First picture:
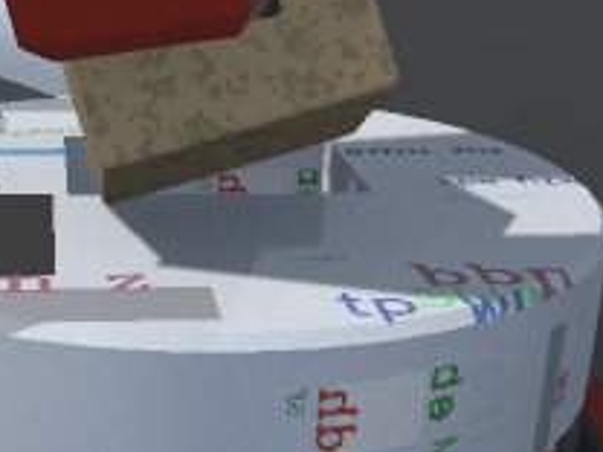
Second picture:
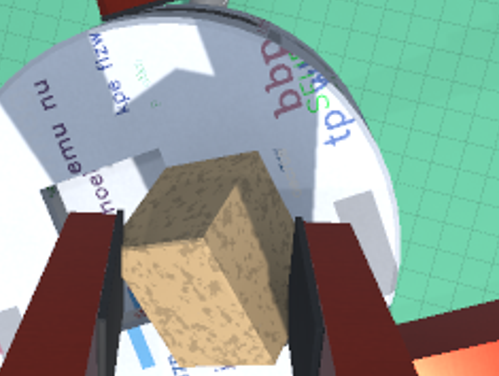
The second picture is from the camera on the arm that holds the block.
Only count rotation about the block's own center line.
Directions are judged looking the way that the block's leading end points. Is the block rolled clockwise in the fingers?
no

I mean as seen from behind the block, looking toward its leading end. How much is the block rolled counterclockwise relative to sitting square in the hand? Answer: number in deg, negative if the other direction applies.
31.0

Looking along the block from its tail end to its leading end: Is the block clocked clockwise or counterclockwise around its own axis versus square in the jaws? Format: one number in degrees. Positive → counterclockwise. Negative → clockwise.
31.0
